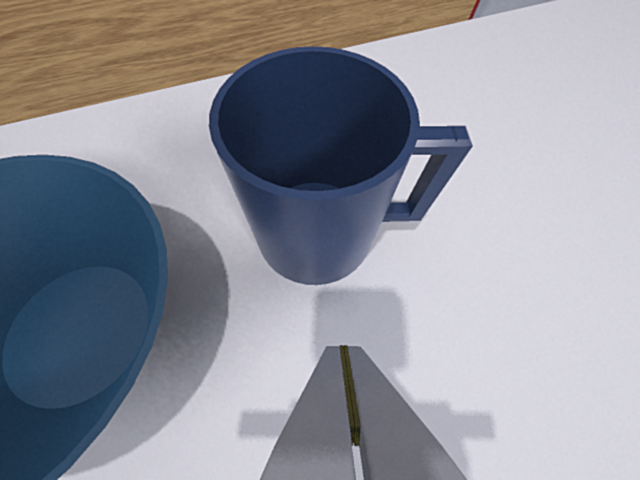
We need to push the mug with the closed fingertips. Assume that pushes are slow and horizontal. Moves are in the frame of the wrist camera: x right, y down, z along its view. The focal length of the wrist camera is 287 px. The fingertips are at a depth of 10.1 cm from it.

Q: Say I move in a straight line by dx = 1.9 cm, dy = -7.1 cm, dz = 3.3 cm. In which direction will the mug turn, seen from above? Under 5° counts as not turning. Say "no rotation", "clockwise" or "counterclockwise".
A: counterclockwise

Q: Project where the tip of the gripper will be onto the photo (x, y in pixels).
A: (378, 174)

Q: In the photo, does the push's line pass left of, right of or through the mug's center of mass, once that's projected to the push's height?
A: Right of it

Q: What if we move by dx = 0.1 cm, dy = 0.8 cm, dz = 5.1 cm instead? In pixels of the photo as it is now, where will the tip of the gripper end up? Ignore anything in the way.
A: (337, 329)

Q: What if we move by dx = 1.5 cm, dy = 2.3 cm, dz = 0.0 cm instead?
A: (385, 417)
